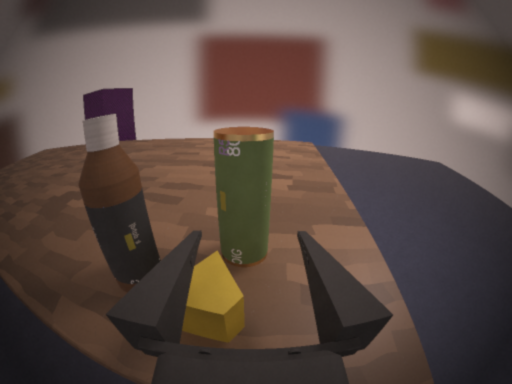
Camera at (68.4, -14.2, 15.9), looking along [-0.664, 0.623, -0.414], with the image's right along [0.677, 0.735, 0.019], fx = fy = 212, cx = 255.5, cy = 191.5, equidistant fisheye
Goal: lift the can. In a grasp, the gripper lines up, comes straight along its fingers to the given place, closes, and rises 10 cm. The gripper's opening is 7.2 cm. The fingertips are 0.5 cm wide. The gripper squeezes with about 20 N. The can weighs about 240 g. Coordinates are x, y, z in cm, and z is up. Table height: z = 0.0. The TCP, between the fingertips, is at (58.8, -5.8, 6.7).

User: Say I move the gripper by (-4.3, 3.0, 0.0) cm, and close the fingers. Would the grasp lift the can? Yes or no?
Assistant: Yes
